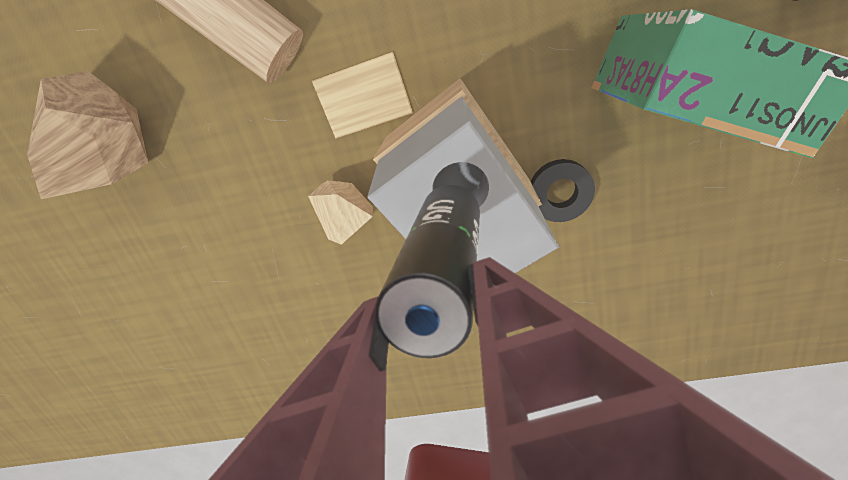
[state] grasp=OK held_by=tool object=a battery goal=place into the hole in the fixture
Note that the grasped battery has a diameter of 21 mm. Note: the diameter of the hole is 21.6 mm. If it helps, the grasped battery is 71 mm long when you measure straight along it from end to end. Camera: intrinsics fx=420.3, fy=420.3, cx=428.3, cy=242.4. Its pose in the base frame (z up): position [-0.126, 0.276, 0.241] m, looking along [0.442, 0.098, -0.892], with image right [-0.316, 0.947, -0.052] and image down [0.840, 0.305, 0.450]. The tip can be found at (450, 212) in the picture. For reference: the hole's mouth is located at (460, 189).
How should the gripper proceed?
Tilt the battery's rear end 6.4° right and 8.8° away from the camera, pivoting on its tip. Move the battery 0.0047 m right and 0.0037 m toward the camera. Then slide it straight in.

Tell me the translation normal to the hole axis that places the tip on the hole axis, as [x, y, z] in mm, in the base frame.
[-5.4, 2.5, 0.1]

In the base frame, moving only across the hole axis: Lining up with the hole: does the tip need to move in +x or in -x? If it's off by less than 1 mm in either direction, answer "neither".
-x
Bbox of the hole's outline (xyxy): [432, 162, 488, 214]
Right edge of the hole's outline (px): (488, 185)
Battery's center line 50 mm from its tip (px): (434, 275)
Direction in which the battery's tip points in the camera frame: [0.13, -0.39, 0.91]
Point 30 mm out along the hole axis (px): (466, 226)
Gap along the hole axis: 0.0112 m
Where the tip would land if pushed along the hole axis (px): (449, 199)
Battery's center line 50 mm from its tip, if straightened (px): (459, 298)
